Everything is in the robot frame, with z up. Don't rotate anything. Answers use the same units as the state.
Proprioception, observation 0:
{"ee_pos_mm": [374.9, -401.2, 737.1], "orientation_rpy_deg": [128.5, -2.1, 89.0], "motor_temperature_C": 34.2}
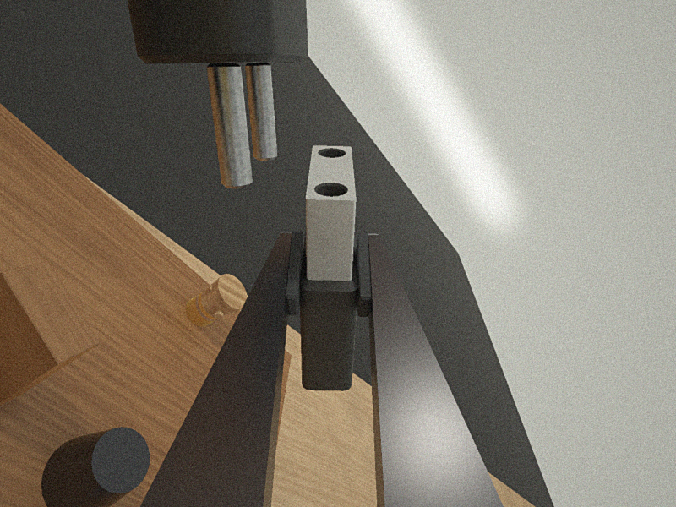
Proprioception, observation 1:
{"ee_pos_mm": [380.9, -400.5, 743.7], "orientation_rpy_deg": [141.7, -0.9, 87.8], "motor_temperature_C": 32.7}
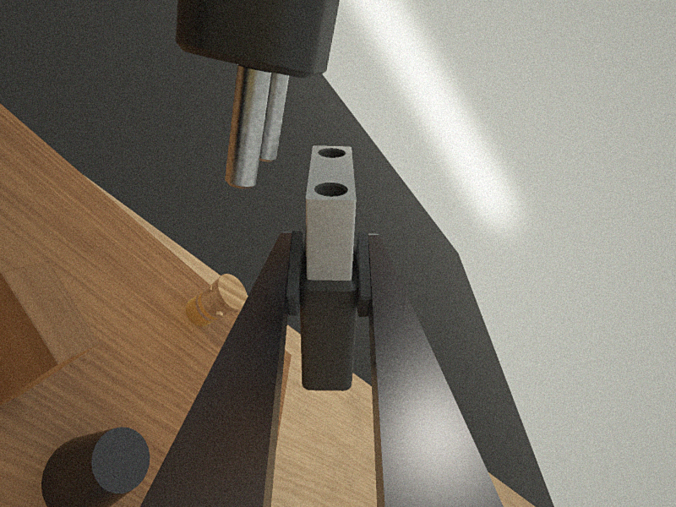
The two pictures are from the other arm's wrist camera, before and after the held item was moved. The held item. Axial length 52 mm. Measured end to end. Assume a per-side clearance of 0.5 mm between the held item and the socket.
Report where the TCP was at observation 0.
[374.9, -401.2, 737.1]

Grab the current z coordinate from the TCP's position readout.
743.7 mm

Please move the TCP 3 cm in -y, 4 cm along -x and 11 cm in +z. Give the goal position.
[340.9, -430.5, 853.7]
